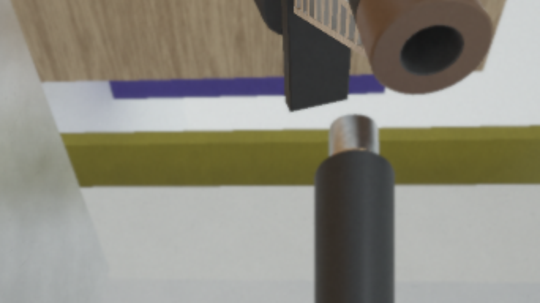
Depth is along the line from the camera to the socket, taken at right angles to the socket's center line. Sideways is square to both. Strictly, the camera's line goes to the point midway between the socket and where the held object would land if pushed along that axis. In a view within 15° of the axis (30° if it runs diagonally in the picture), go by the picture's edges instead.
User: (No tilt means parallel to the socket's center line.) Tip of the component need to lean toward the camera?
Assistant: No
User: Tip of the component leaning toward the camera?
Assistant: Yes
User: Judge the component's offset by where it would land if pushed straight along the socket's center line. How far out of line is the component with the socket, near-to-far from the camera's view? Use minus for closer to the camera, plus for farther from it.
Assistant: +8 mm
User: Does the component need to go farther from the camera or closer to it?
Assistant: Closer to the camera, by 8 mm.
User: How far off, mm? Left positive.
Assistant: 13 mm
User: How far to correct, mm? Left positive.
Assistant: -13 mm
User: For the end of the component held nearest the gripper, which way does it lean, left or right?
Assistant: left
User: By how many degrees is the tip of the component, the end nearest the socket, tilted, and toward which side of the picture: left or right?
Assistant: 13° to the right
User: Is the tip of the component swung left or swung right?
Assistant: It's swung right.
